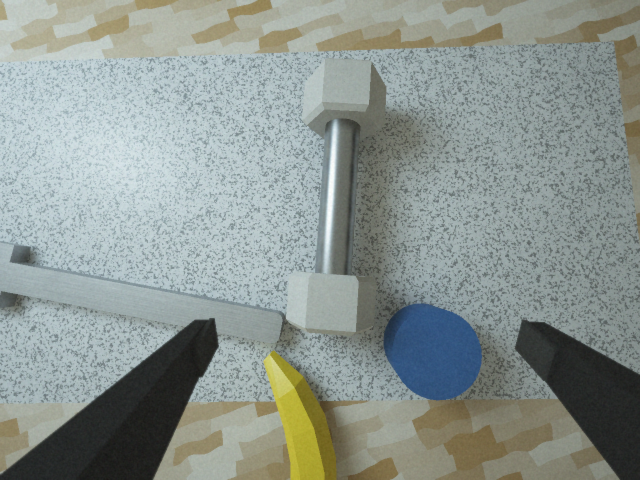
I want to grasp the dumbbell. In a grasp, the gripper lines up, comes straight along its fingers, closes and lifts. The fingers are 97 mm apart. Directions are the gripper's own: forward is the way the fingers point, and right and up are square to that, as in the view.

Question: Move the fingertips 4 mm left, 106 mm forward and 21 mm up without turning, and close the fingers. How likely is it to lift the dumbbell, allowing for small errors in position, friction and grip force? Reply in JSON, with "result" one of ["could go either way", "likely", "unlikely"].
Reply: {"result": "could go either way"}
